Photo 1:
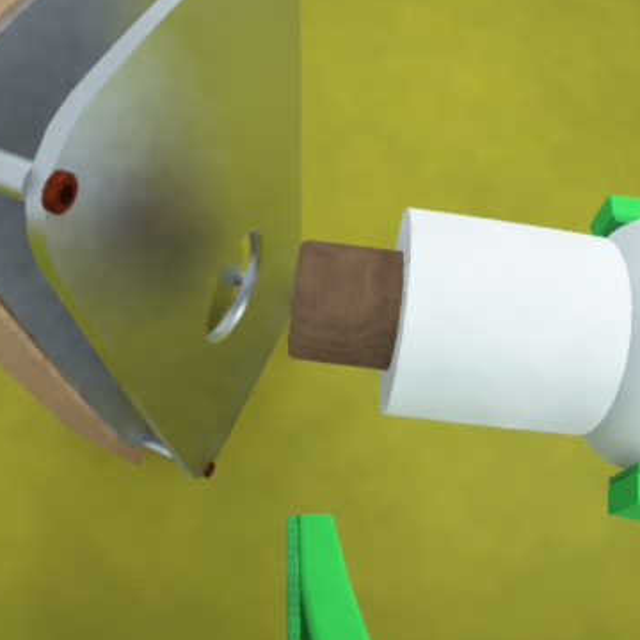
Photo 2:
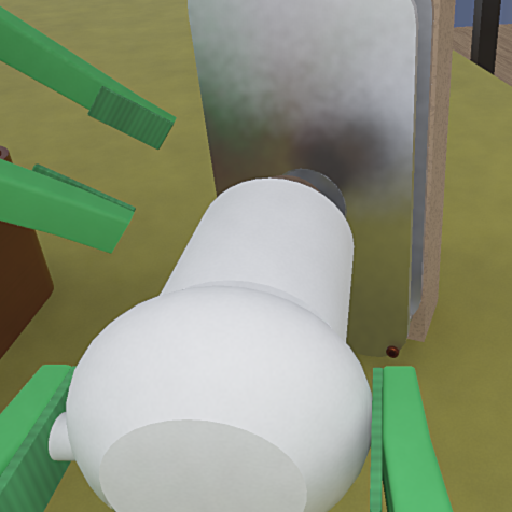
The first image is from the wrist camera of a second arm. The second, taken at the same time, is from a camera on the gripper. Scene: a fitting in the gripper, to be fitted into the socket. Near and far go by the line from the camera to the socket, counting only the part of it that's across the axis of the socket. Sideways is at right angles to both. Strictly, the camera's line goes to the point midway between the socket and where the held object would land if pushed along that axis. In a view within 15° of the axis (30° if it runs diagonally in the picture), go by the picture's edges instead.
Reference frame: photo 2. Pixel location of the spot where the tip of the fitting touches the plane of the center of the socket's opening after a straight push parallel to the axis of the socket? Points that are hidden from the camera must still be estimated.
(307, 188)
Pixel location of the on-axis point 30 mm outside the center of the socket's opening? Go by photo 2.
(269, 251)
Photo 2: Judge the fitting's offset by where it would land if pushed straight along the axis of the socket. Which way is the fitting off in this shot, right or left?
It's off to the left.
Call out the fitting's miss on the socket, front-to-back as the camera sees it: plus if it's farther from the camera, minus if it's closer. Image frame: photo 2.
-4.9 mm
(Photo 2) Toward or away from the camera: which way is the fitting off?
Toward the camera
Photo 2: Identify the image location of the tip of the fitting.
(288, 209)
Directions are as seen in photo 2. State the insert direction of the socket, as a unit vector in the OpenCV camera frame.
[0.29, -0.45, 0.85]
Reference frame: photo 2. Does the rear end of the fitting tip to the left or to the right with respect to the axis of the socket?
right
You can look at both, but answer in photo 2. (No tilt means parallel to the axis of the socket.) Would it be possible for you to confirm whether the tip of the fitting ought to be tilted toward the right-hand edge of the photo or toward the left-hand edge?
It ought to be tilted toward the right-hand edge.
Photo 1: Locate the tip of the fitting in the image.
(295, 298)
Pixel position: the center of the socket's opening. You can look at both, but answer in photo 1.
(236, 287)
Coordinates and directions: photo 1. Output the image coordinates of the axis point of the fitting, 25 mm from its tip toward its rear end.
(411, 312)
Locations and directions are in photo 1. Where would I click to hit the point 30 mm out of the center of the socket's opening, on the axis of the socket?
(358, 336)
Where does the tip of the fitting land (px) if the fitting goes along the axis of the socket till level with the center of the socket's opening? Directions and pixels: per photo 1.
(233, 273)
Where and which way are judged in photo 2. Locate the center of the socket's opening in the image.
(309, 204)
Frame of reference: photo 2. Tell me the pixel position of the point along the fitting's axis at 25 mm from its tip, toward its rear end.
(274, 253)
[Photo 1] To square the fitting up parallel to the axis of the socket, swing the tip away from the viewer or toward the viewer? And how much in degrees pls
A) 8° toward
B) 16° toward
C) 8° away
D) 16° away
C
